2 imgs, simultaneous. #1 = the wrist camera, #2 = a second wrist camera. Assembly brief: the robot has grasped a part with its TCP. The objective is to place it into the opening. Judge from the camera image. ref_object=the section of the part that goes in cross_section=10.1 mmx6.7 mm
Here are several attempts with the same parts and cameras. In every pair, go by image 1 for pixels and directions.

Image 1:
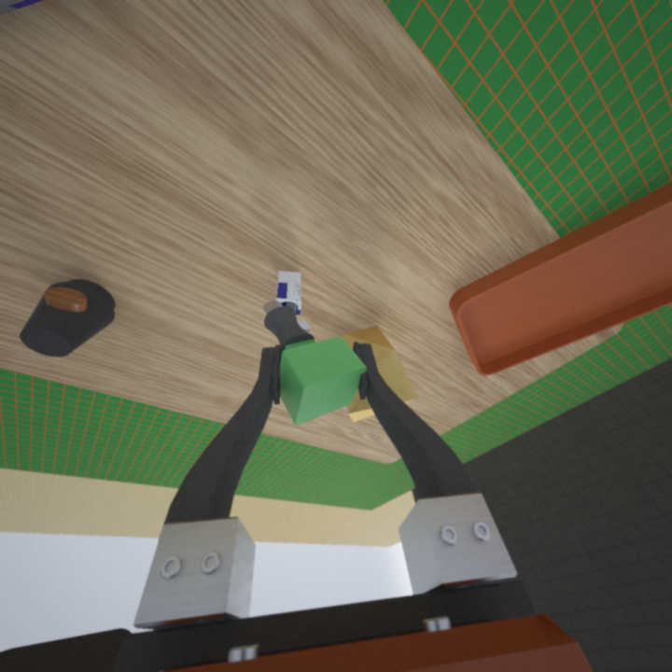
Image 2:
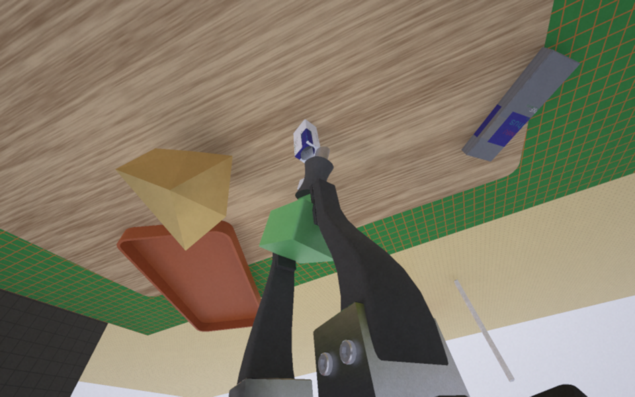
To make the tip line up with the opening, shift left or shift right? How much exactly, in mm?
Right, 8.8 mm
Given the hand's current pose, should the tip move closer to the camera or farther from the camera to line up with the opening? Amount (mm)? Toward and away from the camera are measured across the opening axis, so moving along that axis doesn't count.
Farther, 3.6 mm
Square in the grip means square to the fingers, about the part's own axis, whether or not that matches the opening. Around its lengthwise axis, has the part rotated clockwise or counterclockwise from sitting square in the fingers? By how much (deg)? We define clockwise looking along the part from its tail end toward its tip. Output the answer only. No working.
Clockwise, 12°
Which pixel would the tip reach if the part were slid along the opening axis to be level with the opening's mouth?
(272, 300)
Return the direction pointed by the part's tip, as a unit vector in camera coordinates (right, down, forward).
[-0.51, -0.65, 0.56]

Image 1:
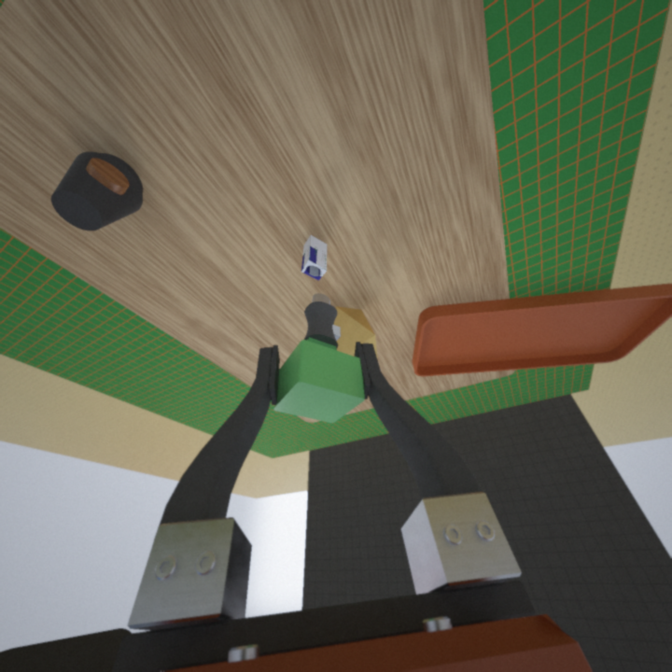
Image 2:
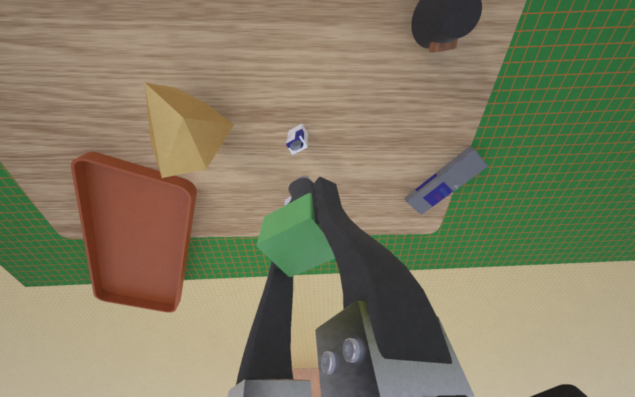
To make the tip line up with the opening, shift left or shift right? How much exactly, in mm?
Left, 5.2 mm
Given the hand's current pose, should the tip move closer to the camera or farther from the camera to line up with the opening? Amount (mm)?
Farther, 9.5 mm
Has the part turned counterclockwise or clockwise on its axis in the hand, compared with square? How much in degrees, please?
Clockwise, 27°
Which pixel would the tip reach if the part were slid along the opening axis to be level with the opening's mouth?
(322, 259)
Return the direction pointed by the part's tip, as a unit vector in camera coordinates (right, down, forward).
[-0.01, -0.77, 0.64]

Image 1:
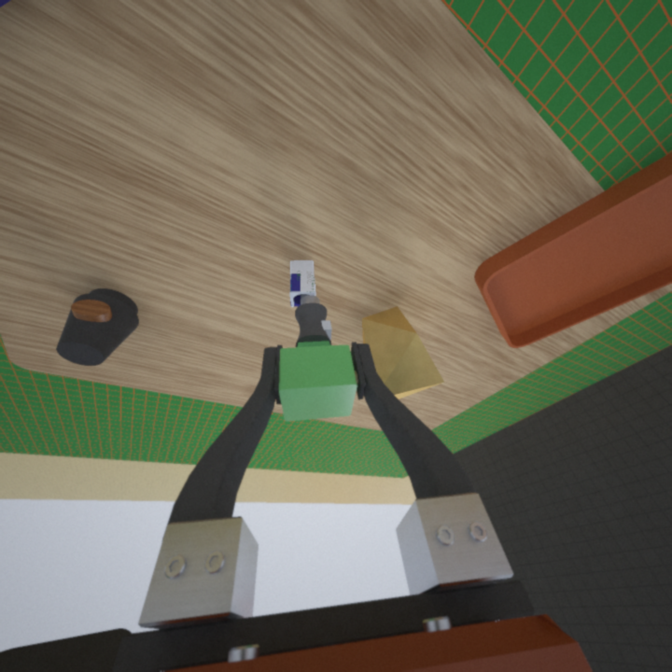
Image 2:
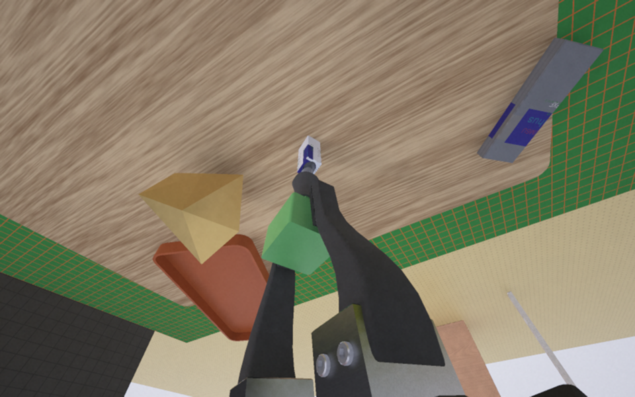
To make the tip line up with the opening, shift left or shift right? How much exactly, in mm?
Left, 3.7 mm
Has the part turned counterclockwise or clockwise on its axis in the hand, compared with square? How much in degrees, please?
0°
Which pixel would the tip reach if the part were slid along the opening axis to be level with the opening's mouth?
(309, 299)
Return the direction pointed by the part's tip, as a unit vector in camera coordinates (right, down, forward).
[-0.11, -0.75, 0.65]
